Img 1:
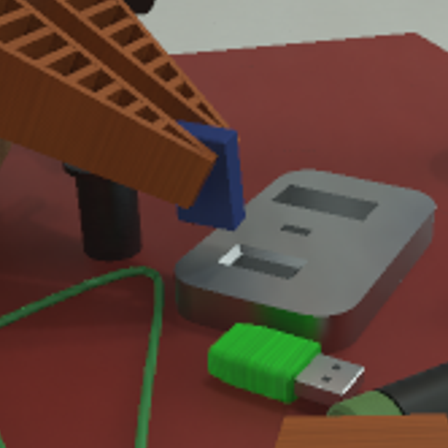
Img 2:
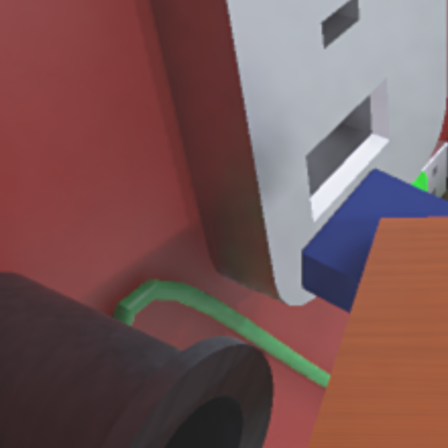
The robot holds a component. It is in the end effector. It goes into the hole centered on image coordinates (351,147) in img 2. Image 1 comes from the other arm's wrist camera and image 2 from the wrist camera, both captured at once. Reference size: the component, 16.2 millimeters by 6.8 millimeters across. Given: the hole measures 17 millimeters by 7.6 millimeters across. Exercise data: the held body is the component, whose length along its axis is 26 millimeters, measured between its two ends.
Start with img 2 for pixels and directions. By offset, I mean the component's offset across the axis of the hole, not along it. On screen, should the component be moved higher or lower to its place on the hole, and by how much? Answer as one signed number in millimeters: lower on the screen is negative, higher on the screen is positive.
+10.2 mm
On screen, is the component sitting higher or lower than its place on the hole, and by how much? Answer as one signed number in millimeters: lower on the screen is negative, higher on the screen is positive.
-10.2 mm
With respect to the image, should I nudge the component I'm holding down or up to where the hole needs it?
up
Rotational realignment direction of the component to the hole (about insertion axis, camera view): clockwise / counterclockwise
clockwise
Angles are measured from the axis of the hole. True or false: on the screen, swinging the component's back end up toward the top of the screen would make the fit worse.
False
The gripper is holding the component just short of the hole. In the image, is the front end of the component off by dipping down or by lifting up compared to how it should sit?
up
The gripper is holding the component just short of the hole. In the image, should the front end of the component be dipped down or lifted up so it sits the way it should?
down
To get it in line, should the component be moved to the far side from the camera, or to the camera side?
To the far side from the camera, 11.9 mm.
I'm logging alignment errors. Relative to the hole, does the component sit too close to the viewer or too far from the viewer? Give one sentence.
It sits too close to the viewer.
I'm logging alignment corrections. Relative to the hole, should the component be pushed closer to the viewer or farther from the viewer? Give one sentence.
It should be pushed farther from the viewer.
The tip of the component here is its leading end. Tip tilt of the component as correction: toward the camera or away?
As correction, the tip should be tilted 6° away from the camera.
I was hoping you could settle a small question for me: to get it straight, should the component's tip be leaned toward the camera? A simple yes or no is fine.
No
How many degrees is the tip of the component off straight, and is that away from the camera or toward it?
6°, toward the camera
